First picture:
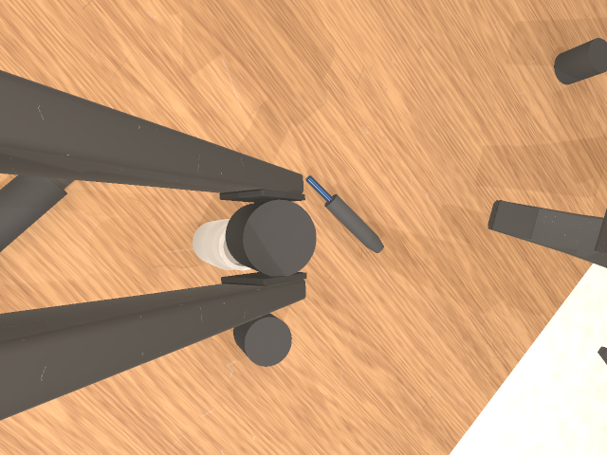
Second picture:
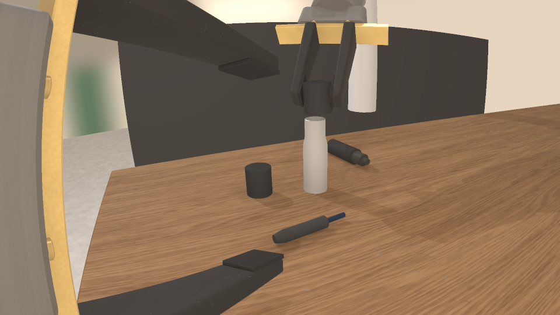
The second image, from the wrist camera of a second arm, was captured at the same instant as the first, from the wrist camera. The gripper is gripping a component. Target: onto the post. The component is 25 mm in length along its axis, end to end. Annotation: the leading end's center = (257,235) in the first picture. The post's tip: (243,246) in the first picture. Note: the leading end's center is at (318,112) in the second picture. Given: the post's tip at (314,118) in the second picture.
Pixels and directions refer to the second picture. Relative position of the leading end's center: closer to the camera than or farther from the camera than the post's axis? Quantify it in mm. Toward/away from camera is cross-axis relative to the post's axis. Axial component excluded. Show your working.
The second picture: leading end at (318,112), post at (314,118)
The first picture: leading end at (257,235), post at (243,246)
Let g be the gap along the axis, d the offset away from the second picture's camera, and s the offset to the right in the second picture
s ≈ 2.9 mm
In the second picture it looks 5.3 mm out along the axis: 0.98 g + 0.22 d = 5.3
In the first picture it looks 4.4 mm out along the axis: 0.23 g - 0.91 d - 0.35 s = 4.4
Solving: g = 6.4 mm, d = -4.3 mm
=> 4.3 mm closer

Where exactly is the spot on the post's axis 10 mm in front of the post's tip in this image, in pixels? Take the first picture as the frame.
(250,246)

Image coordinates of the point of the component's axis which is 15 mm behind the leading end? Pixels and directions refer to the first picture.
(270,237)

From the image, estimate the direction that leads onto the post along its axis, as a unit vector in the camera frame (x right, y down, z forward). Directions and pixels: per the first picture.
[-0.36, 0.01, 0.93]

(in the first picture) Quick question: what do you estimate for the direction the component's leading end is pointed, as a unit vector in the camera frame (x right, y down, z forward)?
[-0.37, -0.02, 0.93]

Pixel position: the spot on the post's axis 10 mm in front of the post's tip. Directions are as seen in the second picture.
(314,106)

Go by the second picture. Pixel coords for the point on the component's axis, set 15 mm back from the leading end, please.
(317,94)

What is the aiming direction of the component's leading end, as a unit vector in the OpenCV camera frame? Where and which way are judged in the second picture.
[0.07, 0.94, 0.33]

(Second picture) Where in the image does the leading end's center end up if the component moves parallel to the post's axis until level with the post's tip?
(318,119)

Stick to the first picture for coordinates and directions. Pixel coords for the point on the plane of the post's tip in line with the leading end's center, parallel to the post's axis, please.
(253,235)

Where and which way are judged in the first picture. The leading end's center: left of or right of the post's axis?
Right

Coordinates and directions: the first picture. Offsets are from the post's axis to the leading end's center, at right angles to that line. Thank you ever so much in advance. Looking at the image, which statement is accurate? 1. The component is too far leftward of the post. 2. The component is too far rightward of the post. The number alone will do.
2
